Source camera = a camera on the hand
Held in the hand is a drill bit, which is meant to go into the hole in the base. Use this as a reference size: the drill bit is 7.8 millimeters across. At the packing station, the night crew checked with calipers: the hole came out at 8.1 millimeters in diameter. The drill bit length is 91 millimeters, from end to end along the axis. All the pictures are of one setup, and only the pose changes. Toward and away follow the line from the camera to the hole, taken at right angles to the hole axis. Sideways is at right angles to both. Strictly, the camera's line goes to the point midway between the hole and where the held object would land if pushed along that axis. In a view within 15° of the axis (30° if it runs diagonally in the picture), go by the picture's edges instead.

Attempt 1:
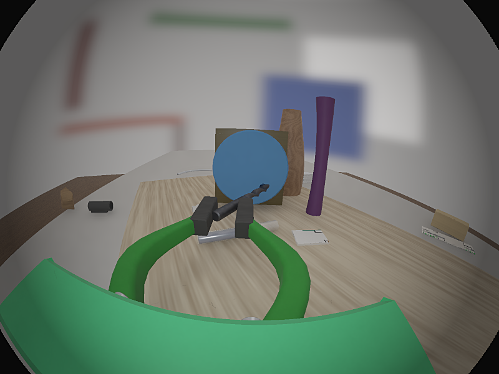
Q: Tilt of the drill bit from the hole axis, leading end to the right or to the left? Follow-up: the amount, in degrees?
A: 25° right
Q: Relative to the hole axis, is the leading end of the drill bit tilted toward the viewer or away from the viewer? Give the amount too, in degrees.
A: 10° away
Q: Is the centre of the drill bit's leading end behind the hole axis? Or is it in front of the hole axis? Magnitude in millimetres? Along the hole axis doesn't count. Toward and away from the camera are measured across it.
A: 2 mm in front
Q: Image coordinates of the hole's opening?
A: (263, 187)
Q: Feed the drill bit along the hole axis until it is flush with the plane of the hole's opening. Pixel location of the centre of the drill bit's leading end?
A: (266, 184)

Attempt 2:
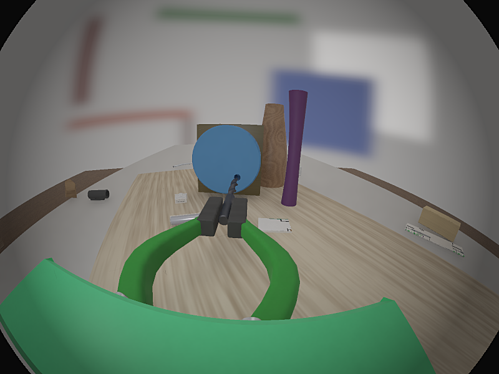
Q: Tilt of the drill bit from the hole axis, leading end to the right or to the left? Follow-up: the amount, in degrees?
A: 2° left
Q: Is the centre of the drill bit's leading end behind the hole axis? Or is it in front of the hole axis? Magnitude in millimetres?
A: 1 mm in front
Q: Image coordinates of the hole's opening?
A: (237, 177)
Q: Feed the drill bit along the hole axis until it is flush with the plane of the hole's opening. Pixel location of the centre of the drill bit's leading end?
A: (237, 176)

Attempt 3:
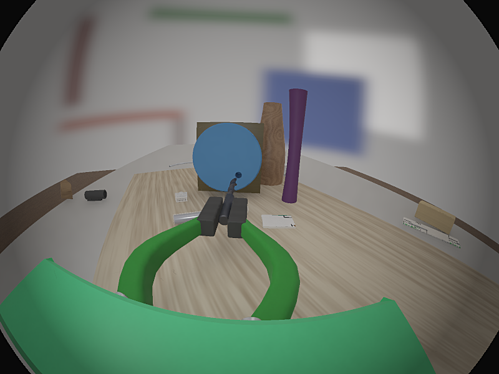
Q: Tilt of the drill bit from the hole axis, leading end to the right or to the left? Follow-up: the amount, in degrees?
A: 1° left
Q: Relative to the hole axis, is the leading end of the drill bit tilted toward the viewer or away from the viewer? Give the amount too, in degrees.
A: 0°
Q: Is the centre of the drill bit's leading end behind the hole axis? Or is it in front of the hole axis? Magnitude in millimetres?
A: 2 mm behind
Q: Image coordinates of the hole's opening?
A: (238, 175)
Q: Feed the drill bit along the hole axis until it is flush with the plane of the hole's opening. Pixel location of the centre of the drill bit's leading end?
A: (235, 176)

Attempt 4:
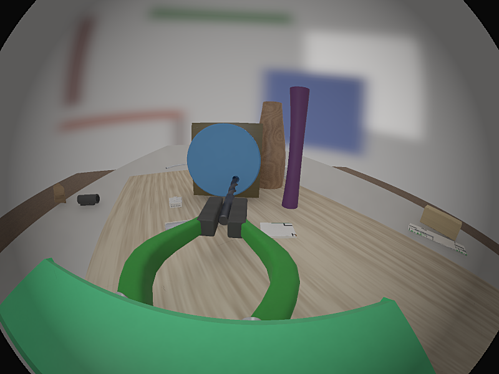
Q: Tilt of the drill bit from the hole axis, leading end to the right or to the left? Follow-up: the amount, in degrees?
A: 0°
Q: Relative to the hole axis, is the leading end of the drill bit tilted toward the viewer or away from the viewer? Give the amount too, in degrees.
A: 0°
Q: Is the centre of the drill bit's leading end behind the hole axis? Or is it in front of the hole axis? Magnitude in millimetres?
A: 0 mm
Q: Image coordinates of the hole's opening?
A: (235, 179)
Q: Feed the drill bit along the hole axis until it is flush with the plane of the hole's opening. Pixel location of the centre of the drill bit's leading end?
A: (235, 179)

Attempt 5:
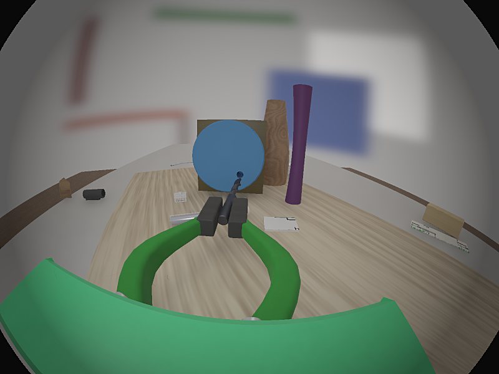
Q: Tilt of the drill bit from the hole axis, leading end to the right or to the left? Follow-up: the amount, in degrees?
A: 2° right
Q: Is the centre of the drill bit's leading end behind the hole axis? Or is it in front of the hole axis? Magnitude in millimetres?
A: 4 mm behind
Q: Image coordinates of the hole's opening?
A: (239, 174)
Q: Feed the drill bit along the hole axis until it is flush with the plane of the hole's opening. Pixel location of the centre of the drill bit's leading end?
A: (239, 178)

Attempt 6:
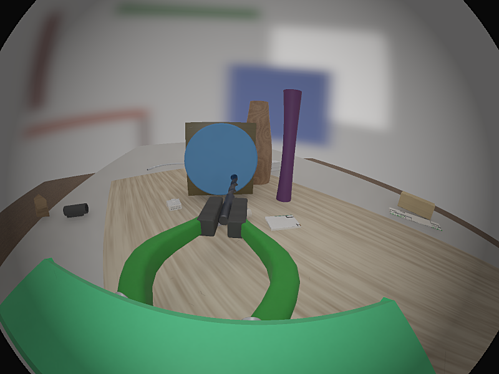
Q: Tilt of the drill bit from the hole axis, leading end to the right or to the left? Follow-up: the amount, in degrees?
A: 10° right
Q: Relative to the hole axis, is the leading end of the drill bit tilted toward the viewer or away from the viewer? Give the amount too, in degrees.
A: 5° away
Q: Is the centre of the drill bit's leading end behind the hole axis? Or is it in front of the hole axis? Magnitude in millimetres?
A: 0 mm
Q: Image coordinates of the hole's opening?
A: (234, 177)
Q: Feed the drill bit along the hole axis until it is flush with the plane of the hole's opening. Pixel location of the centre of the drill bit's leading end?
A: (234, 177)

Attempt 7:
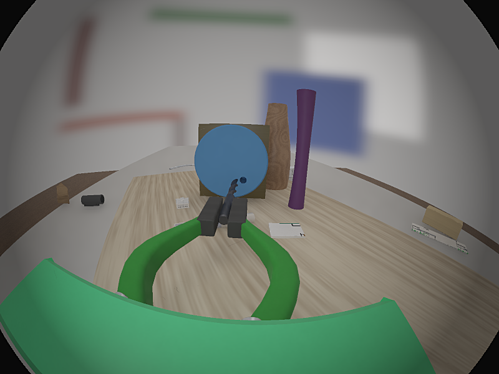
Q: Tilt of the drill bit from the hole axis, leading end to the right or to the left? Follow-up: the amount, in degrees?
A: 0°
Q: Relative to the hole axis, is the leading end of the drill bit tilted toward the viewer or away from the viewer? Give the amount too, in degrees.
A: 0°
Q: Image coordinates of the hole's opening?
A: (243, 180)
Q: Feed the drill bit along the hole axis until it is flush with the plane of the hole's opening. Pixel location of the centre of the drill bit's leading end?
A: (236, 179)
